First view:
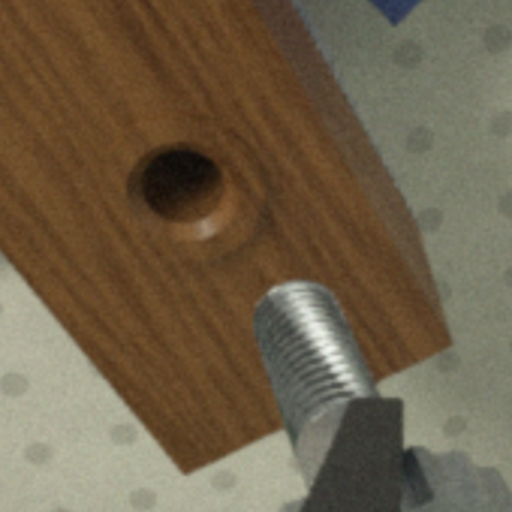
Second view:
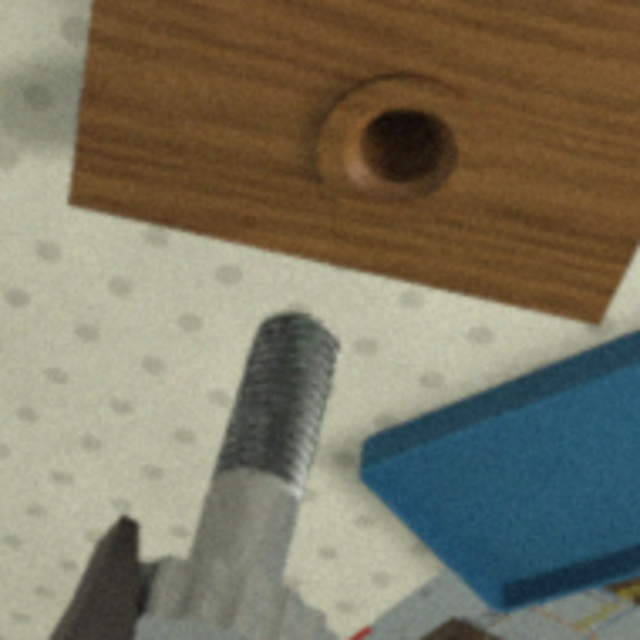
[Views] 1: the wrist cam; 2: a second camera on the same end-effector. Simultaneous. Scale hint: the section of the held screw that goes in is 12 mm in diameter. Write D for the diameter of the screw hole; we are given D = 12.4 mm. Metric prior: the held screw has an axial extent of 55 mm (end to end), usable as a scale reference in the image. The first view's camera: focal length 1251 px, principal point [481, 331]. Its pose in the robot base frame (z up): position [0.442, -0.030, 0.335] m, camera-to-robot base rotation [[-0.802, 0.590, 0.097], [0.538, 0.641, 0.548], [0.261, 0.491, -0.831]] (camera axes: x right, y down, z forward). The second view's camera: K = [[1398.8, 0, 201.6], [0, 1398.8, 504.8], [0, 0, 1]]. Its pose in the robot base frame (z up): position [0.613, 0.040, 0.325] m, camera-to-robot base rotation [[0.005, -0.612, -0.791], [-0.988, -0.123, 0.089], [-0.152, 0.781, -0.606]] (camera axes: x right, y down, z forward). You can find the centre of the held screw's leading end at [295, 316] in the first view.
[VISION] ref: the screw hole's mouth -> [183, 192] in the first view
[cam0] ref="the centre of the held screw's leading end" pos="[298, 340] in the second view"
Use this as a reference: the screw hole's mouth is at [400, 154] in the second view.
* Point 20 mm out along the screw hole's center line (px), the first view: [180, 257]
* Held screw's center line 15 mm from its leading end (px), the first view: [320, 380]
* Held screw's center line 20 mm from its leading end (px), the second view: [267, 451]
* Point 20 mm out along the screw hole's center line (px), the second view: [394, 236]
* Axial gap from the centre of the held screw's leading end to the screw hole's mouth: 31.7 mm
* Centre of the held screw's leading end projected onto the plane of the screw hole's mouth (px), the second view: [317, 205]
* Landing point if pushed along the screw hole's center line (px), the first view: [284, 208]
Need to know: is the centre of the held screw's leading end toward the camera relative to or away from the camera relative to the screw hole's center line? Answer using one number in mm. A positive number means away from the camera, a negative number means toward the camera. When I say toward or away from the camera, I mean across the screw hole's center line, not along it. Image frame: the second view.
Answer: 10.0
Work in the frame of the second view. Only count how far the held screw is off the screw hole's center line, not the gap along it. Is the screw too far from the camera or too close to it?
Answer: Too far from the camera, by 10.0 mm.
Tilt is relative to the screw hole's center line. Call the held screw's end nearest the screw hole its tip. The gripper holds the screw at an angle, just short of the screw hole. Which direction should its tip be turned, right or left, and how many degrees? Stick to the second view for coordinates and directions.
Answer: Left, 6 degrees
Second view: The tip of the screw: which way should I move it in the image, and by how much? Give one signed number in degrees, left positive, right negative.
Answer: 6°
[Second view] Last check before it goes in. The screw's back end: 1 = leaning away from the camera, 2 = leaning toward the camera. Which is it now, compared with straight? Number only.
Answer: 1
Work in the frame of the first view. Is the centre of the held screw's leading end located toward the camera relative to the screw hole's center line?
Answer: No
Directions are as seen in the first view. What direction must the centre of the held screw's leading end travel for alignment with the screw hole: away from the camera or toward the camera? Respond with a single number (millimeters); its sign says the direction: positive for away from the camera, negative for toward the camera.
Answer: -2.8
